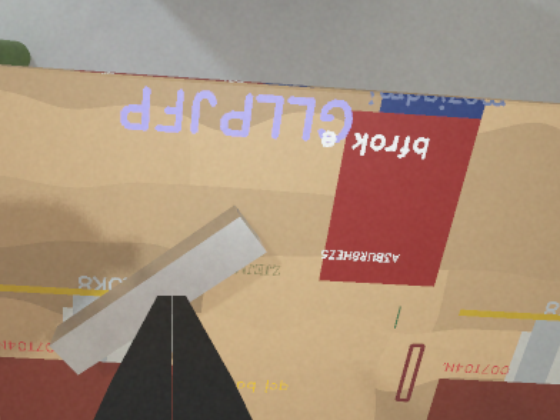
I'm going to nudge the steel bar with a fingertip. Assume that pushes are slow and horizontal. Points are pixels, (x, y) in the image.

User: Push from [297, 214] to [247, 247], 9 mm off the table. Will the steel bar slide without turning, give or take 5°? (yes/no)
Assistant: yes
